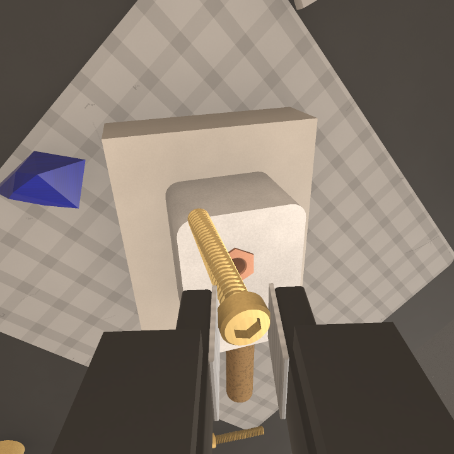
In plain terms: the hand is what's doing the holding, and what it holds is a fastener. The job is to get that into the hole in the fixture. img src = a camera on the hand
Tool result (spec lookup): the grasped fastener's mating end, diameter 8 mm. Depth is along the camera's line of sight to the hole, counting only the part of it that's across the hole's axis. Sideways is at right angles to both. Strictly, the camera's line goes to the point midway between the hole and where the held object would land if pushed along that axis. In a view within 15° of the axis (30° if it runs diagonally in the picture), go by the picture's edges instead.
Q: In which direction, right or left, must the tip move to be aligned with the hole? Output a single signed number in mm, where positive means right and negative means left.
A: +5

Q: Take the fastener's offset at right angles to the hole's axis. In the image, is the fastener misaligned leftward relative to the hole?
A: Yes

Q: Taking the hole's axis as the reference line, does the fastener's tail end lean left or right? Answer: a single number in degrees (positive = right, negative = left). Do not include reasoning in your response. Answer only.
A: +0.4

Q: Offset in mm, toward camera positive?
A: 36 mm

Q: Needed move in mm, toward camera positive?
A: -36 mm
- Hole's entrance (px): (236, 267)
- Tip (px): (197, 217)
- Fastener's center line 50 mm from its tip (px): (240, 312)
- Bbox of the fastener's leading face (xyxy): [187, 208, 208, 227]
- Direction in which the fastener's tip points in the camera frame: [-0.27, -0.48, 0.84]
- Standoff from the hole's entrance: 11 mm
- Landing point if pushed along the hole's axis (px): (192, 205)
